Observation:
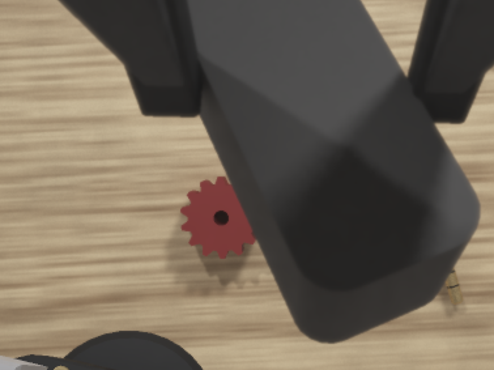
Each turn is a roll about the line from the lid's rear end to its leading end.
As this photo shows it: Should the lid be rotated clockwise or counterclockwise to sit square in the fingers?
Clockwise
